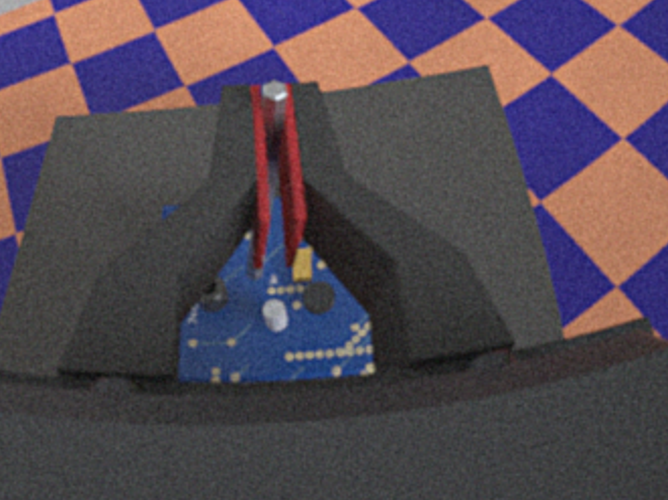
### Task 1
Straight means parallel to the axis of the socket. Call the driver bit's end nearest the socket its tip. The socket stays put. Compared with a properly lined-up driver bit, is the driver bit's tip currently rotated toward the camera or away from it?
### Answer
The tip is rotated 3° away from the camera.
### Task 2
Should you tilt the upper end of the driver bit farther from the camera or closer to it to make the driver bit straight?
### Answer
farther
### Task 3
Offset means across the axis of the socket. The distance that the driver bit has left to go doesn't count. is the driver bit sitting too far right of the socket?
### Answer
yes
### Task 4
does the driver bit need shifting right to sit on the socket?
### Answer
no
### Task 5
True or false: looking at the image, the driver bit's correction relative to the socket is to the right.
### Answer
False
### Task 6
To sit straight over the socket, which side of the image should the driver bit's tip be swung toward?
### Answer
Right
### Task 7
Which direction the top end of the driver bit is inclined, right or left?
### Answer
It is inclined to the right.
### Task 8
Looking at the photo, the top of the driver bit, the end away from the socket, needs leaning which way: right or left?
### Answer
left
